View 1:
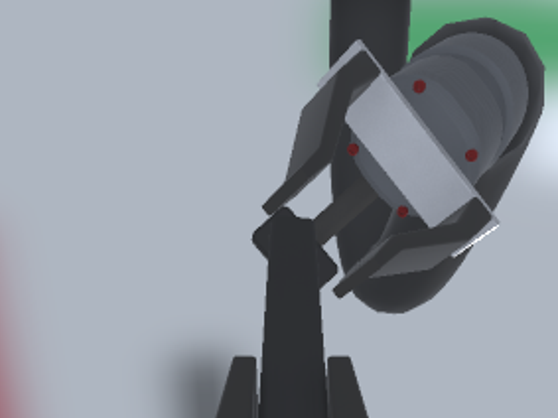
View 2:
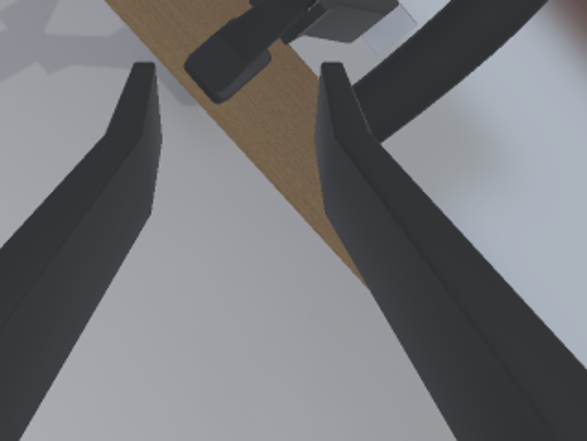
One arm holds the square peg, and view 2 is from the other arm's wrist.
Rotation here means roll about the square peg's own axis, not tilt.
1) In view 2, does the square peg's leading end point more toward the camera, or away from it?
toward
